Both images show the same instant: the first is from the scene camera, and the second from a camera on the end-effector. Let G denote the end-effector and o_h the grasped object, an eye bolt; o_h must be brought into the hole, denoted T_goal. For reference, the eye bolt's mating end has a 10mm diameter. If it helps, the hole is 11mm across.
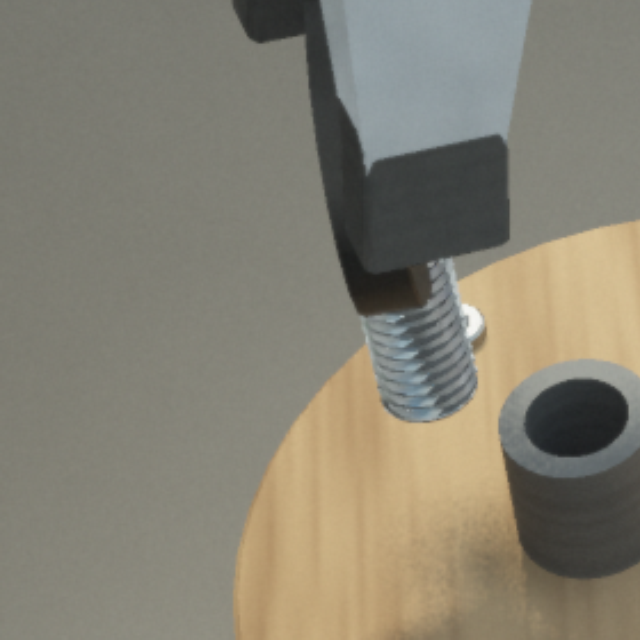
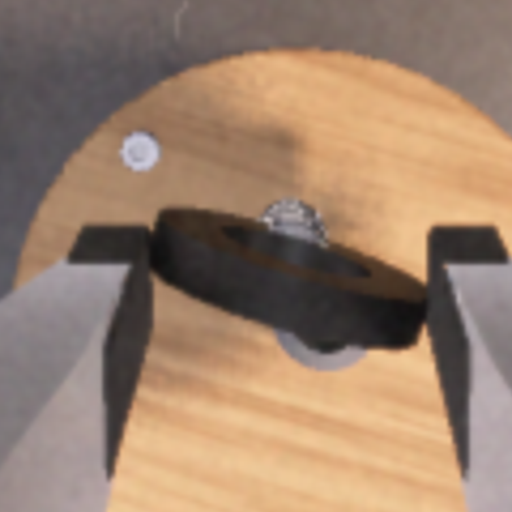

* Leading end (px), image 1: [430, 391]
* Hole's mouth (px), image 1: [576, 417]
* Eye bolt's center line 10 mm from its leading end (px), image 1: [412, 316]
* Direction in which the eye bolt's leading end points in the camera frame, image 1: [0.07, 0.83, 0.56]
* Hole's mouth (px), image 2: [325, 317]
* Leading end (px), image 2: [290, 233]
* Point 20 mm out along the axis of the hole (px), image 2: [313, 348]
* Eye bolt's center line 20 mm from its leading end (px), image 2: [289, 257]
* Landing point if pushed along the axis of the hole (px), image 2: [301, 218]
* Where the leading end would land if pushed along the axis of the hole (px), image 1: [451, 492]
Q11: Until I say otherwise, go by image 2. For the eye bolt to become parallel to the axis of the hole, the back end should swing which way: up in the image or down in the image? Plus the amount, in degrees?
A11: 0°
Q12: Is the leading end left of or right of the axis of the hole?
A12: Left
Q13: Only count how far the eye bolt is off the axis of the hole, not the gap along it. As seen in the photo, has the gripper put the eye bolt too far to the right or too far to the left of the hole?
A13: It has put it too far to the left.
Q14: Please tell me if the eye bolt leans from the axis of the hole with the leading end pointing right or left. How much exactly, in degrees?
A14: 6° left
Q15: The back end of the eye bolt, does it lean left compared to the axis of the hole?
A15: No
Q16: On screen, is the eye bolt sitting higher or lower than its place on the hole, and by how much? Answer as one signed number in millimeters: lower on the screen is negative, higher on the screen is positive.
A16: +15 mm
